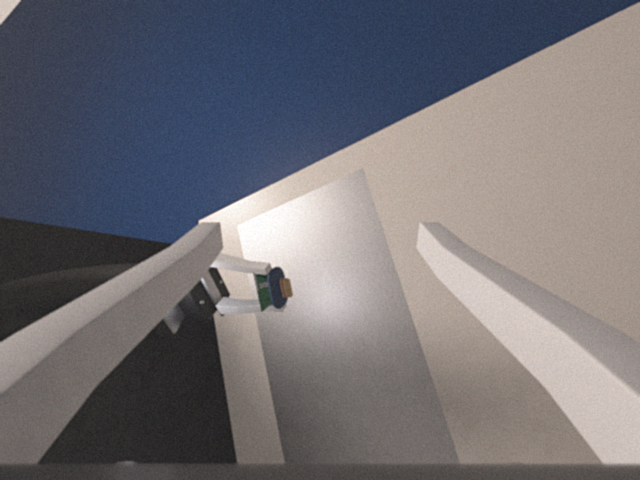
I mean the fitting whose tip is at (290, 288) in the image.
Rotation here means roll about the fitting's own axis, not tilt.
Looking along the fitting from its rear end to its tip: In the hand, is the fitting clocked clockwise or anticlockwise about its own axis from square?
Anticlockwise

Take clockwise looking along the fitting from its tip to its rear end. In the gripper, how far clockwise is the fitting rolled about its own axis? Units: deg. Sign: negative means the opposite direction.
17.6
